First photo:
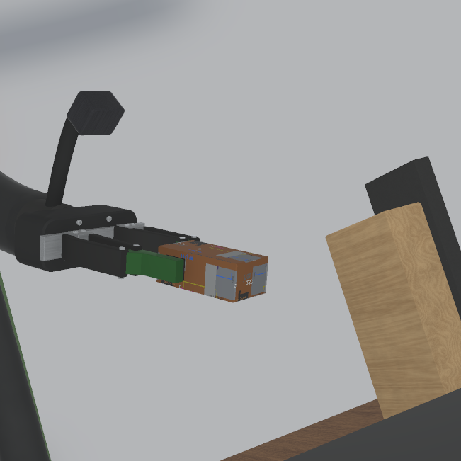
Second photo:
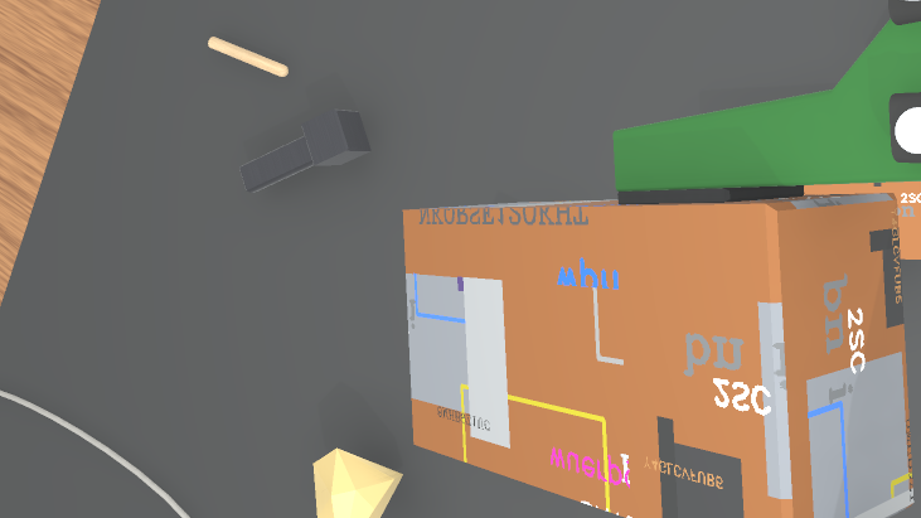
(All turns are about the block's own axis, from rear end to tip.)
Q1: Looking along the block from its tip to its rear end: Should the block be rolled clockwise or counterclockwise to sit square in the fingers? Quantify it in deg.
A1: 0°
